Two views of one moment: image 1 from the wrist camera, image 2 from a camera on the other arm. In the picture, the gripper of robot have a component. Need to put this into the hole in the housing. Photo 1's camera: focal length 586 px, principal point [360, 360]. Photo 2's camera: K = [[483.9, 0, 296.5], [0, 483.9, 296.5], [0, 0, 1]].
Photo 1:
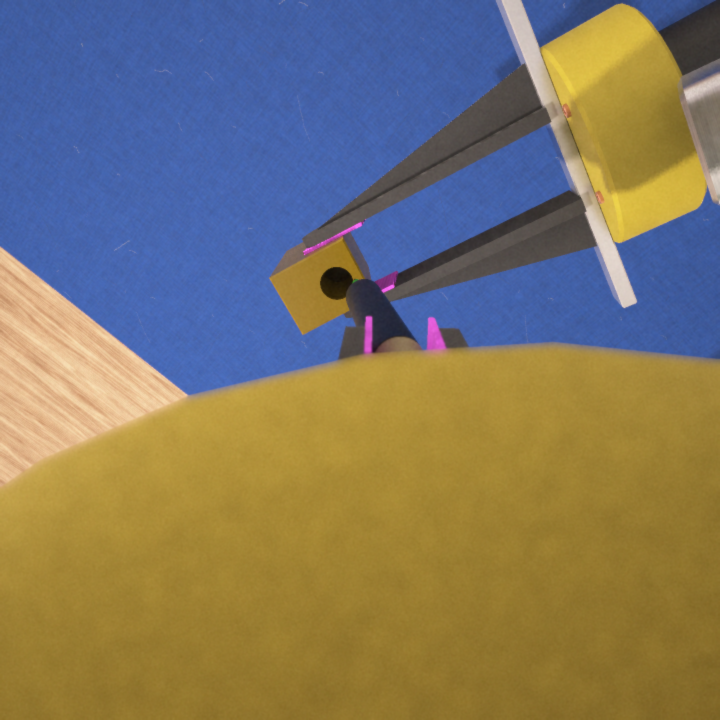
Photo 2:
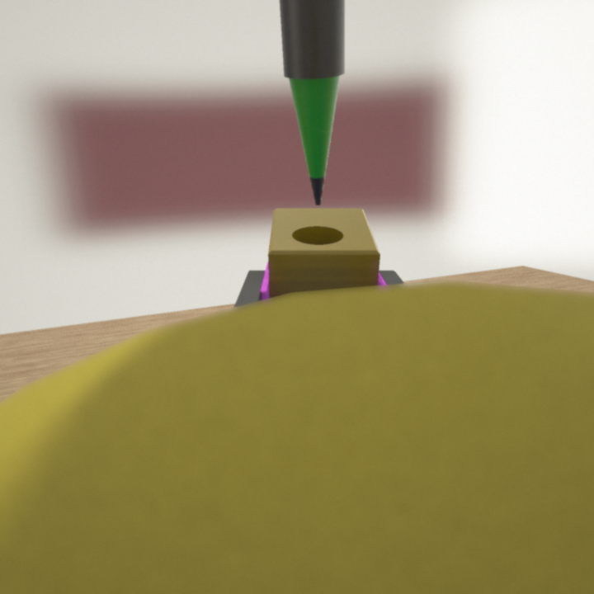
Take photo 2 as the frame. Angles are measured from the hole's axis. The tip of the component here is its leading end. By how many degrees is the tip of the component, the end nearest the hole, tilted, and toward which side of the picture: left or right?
3° to the right

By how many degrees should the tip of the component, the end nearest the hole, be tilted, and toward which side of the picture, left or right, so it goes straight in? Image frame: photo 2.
3° to the left

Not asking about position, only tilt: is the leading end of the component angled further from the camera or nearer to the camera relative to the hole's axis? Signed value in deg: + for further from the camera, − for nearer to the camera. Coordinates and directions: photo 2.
5

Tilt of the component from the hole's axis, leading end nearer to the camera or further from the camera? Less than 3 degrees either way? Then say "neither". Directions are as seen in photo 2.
Further

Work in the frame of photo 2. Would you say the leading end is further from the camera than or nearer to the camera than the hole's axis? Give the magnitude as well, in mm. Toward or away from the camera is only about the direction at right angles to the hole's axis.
Nearer, 8.2 mm

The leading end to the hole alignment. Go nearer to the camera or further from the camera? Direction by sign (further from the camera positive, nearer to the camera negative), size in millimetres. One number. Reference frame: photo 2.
8.2
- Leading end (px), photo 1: [355, 280]
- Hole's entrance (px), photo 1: [336, 283]
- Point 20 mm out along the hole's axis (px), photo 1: [336, 293]
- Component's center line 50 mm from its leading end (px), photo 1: [372, 312]
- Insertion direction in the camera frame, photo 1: [-0.02, -0.32, 0.95]
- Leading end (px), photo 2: [318, 204]
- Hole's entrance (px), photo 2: [317, 235]
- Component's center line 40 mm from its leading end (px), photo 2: [312, 14]
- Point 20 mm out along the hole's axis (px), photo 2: [319, 159]
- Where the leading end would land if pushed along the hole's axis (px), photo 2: [317, 246]
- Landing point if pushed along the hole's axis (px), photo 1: [354, 275]

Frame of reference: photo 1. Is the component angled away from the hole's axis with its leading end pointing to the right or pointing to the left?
Left

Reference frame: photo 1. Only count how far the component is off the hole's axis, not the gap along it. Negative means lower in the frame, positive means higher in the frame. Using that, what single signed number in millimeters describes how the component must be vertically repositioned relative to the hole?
-3.4 mm

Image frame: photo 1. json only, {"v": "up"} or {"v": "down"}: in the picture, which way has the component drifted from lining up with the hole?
{"v": "up"}
